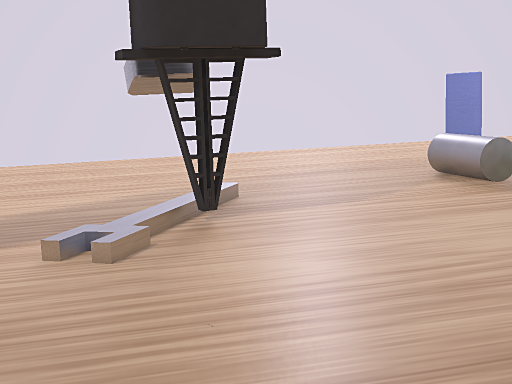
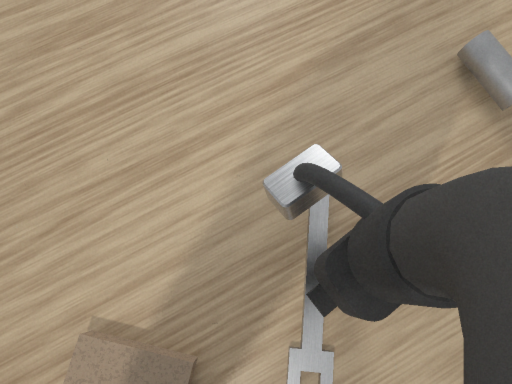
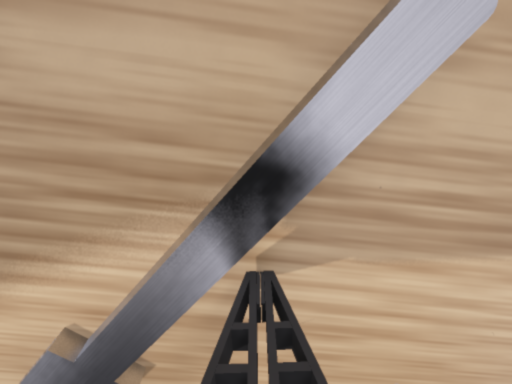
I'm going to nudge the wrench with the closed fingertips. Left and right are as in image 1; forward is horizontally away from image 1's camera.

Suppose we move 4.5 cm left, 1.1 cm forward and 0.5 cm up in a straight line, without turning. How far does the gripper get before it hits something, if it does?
About 0.7 cm
